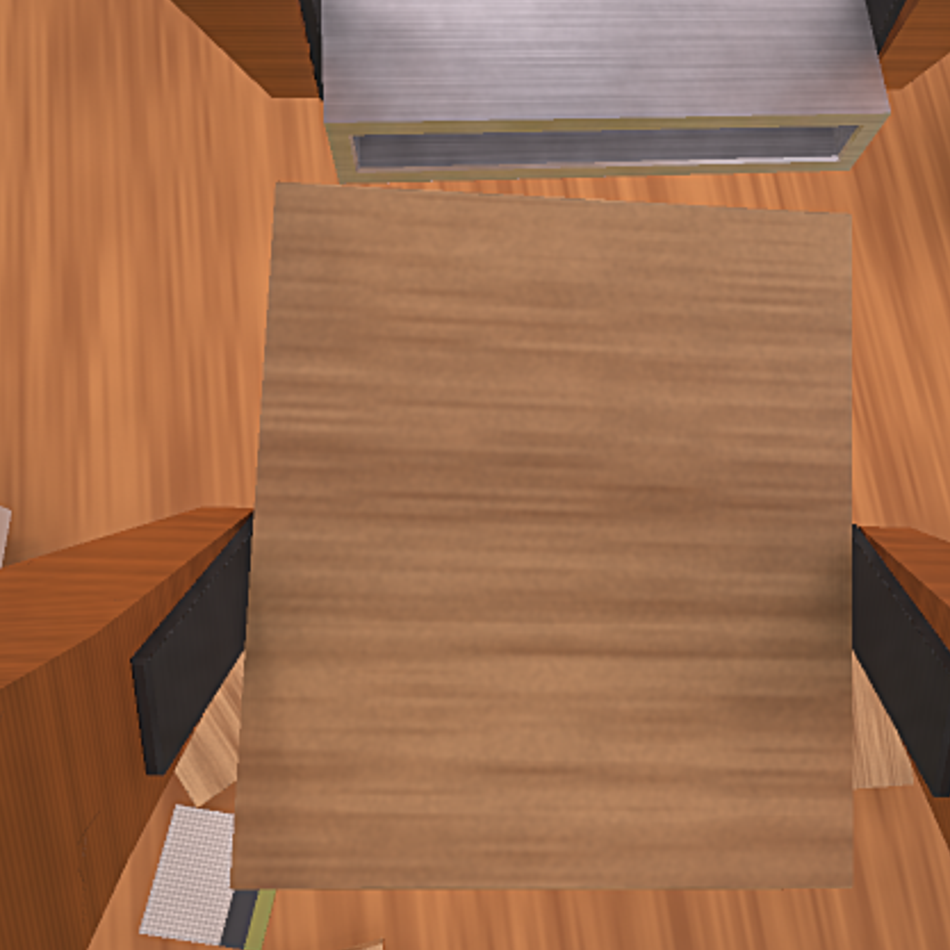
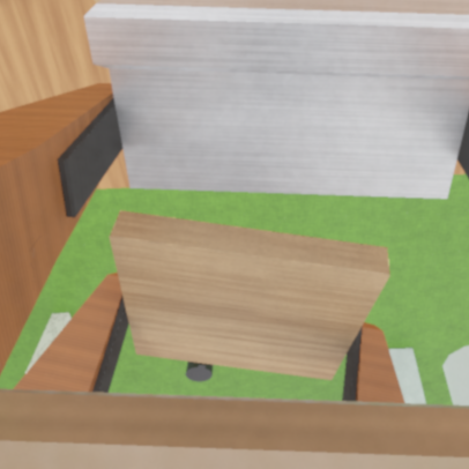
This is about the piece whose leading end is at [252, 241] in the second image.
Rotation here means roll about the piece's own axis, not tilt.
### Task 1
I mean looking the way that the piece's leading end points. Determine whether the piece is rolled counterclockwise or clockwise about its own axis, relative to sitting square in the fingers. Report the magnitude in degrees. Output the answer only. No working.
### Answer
Clockwise, 4 degrees
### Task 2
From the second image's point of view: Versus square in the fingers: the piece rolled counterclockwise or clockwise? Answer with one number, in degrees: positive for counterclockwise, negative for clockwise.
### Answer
4
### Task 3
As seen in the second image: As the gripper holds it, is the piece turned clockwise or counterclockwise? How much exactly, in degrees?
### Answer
Counterclockwise, 4 degrees
